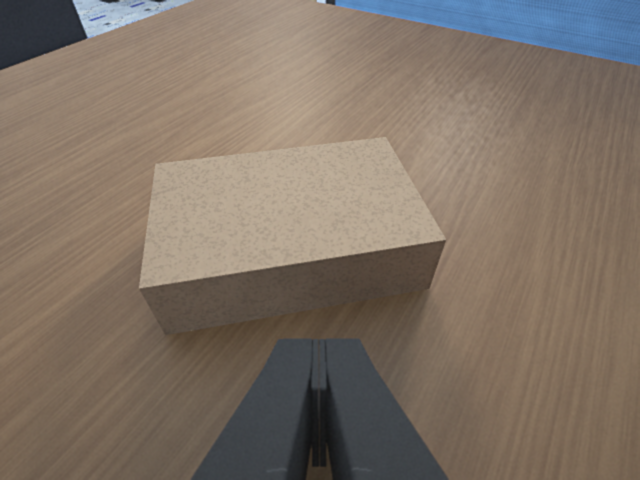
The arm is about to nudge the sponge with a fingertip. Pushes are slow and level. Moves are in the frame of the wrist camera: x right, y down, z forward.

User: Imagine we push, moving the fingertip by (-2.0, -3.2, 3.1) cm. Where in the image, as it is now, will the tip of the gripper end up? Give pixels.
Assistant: (261, 251)

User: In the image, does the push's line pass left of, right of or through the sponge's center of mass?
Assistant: Left of it

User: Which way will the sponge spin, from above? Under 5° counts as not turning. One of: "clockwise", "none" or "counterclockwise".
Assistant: clockwise

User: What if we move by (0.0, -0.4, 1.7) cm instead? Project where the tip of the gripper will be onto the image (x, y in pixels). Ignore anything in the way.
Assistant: (318, 342)
